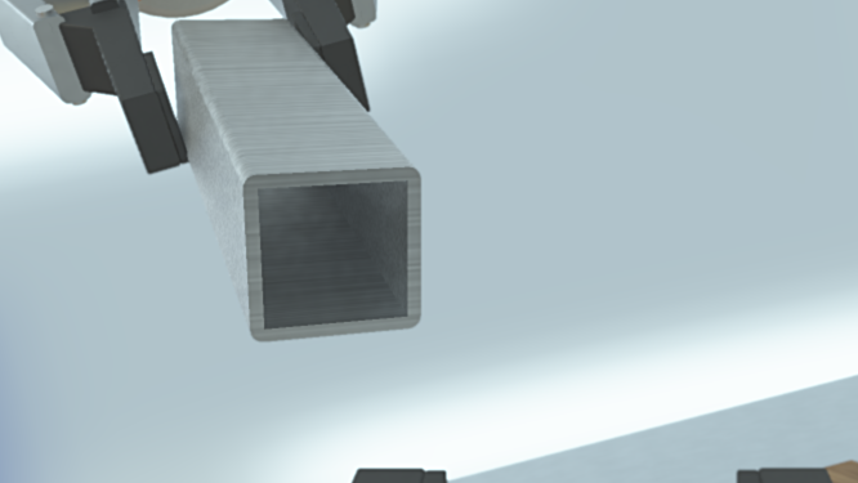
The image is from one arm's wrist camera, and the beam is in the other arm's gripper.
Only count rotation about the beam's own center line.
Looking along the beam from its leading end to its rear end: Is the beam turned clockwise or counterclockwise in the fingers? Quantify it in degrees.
Clockwise, 14°
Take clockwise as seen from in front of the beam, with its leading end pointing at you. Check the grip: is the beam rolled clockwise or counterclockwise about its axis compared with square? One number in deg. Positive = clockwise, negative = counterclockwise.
14
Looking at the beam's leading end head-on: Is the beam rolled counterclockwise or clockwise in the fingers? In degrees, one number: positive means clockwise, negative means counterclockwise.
14
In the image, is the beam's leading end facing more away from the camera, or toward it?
Toward
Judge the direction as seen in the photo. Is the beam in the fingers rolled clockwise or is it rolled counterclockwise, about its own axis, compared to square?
Clockwise
